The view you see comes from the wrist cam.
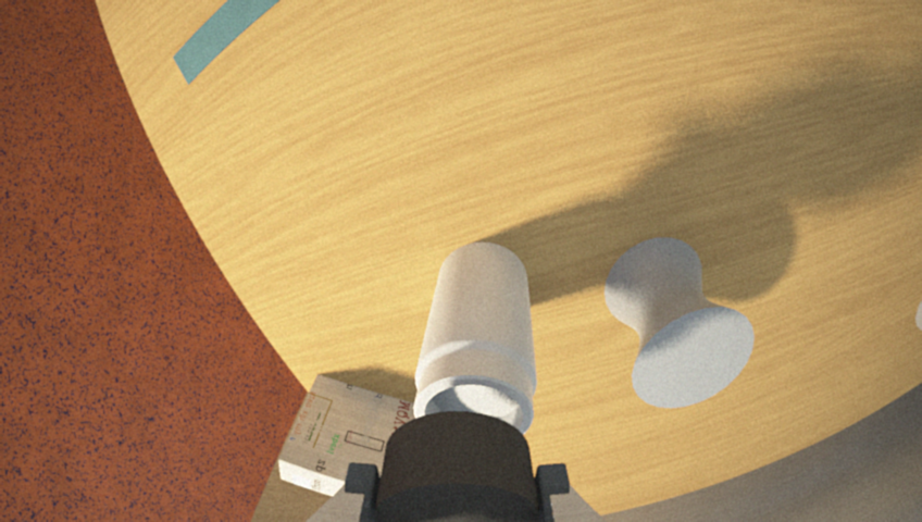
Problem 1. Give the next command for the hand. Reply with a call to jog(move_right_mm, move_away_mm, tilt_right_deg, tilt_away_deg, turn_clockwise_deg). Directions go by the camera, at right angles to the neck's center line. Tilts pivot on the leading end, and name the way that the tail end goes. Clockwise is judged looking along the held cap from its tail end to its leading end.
jog(4.3, 3.3, -4, 4, 0)

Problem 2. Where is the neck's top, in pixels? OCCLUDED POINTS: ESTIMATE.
(473, 418)

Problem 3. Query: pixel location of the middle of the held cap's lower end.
(457, 457)

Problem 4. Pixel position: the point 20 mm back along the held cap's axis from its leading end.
(457, 508)

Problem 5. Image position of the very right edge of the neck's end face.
(530, 421)

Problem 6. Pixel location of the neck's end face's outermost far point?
(470, 449)

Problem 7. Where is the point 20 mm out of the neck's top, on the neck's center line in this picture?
(469, 462)

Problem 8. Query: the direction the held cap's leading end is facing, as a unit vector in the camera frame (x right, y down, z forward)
[0.00, -0.44, 0.90]

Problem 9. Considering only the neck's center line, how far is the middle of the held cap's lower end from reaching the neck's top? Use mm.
20.7 mm

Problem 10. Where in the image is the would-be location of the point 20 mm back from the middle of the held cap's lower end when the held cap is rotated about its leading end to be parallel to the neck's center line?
(451, 509)

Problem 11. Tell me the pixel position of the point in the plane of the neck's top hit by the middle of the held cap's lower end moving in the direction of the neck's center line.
(462, 411)
